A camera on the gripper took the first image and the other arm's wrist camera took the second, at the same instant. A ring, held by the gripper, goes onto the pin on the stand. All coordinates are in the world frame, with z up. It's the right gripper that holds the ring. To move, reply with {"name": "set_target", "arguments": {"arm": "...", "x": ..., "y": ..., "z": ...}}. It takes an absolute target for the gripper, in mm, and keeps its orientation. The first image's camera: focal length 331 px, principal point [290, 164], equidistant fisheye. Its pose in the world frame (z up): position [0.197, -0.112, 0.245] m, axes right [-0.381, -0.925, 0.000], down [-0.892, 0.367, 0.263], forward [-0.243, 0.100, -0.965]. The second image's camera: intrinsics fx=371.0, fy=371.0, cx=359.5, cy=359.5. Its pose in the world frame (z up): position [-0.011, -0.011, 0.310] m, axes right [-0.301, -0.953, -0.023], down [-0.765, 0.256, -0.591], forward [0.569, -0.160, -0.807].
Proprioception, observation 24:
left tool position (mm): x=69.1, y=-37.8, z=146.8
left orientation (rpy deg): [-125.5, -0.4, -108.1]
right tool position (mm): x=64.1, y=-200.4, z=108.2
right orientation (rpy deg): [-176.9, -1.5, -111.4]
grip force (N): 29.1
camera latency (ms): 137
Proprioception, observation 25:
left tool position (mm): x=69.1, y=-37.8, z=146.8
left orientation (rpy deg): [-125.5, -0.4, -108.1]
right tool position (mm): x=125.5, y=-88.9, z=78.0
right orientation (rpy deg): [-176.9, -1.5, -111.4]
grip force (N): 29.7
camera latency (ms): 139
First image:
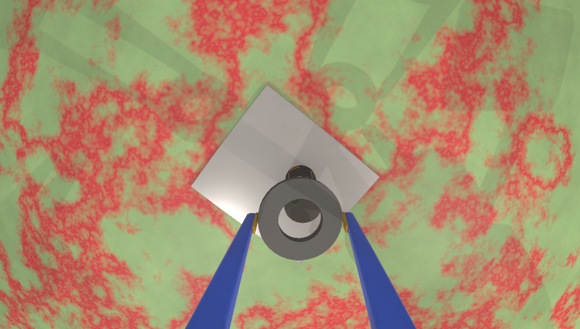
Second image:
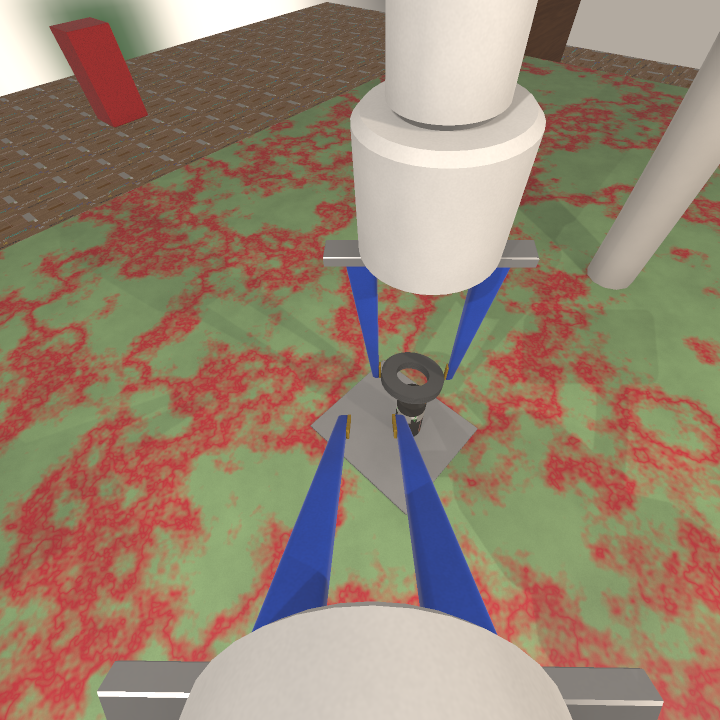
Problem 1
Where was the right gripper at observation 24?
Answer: x=64.1, y=-200.4, z=108.2
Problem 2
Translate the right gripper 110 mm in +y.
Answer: {"name": "set_target", "arguments": {"arm": "right", "x": 125.5, "y": 21.1, "z": 78.0}}
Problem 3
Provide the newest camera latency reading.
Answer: 139 ms
